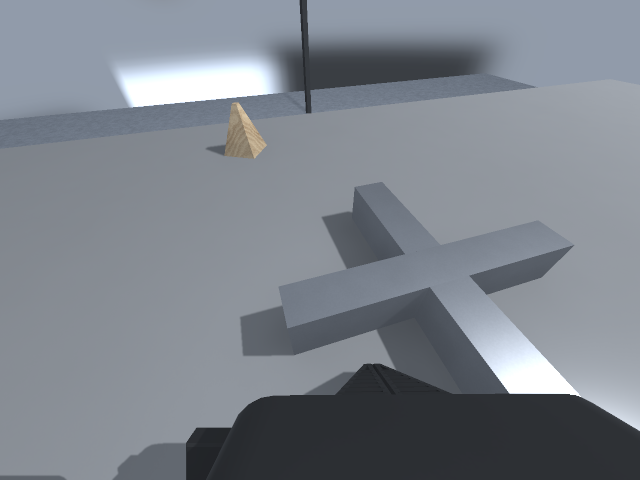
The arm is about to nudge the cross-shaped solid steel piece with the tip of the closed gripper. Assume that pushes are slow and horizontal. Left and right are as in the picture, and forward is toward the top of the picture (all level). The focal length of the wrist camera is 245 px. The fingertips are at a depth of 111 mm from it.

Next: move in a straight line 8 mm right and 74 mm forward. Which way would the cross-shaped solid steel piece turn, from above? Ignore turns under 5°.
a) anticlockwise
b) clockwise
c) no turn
b

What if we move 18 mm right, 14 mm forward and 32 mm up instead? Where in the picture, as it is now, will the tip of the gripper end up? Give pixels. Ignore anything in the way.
(421, 308)
